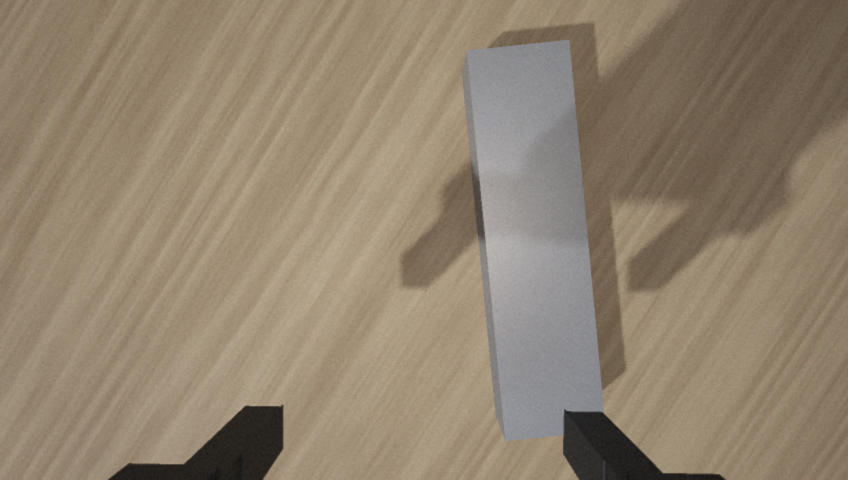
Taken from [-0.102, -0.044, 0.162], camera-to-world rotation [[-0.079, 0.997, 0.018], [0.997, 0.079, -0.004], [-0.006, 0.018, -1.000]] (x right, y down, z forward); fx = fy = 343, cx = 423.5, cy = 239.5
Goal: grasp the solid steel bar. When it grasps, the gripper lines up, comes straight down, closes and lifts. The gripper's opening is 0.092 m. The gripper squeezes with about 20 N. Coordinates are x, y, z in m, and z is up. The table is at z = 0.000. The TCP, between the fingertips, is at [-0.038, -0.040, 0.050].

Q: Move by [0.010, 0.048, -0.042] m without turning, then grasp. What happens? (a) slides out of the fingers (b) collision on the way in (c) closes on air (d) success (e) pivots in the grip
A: e
